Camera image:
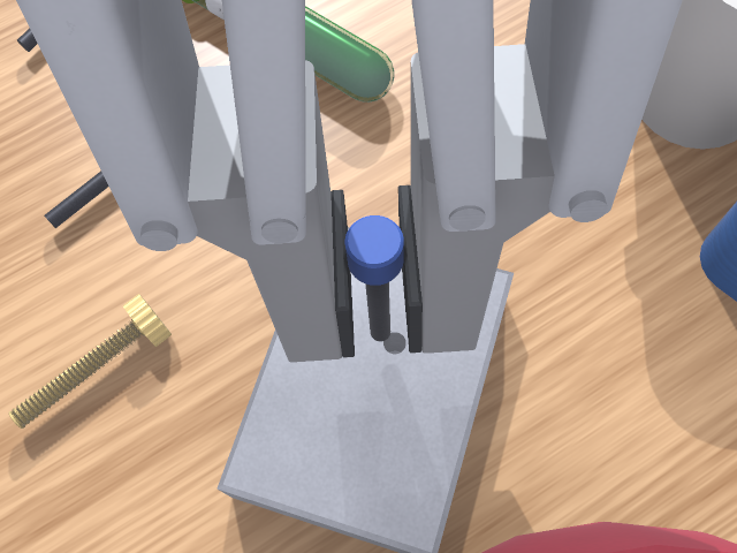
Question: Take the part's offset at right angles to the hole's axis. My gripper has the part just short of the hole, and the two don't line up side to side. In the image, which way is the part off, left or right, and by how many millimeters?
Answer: Left, 2.8 mm
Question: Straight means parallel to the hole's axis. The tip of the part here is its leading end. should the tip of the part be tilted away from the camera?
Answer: yes
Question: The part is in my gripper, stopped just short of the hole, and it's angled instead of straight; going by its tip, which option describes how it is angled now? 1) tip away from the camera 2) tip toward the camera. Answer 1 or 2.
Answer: 2
